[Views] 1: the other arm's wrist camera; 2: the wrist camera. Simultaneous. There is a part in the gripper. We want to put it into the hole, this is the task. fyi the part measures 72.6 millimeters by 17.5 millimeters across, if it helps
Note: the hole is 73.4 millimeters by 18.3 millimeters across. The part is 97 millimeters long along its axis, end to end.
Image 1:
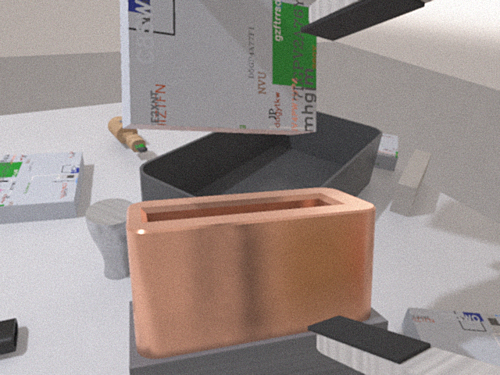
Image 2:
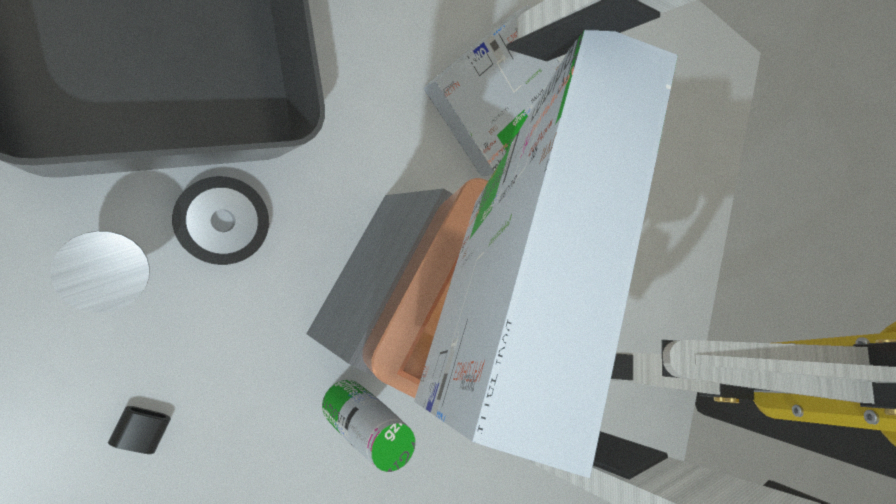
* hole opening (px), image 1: [243, 205]
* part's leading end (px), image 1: [224, 130]
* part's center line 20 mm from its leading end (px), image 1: [223, 77]
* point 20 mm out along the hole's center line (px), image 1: [242, 154]
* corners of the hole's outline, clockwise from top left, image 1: [145, 208], [318, 194], [339, 203], [147, 220]
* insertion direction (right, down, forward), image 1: [0.02, 0.98, 0.21]
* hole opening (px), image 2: [465, 299]
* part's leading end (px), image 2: [470, 304]
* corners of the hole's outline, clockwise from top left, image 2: [486, 211], [522, 233], [444, 392], [403, 371]
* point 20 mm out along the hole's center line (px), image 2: [481, 297]
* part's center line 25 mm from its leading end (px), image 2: [486, 293]
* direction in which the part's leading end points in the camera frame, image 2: [-0.14, 0.23, 0.96]
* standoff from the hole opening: 29.2 mm
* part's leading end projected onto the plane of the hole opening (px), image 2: [449, 305]
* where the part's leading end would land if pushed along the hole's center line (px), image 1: [226, 204]
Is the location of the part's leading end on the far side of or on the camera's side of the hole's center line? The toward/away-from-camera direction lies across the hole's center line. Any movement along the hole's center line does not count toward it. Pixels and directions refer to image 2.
camera's side
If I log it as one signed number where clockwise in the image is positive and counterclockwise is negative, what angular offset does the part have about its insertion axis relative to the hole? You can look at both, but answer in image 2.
-9°
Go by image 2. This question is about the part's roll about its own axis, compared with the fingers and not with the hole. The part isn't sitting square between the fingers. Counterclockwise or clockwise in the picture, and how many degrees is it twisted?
Clockwise, 21°
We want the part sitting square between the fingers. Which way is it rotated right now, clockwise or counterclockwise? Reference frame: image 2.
Right now it's rotated clockwise, by 21°.
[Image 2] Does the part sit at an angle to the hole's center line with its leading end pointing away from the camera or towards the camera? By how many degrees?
5° away
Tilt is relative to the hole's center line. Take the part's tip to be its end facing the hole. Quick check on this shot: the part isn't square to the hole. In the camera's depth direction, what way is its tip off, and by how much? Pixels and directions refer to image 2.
Away from the camera, 5°
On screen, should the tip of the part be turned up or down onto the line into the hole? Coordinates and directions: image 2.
up
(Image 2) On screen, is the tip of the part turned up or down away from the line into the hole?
down
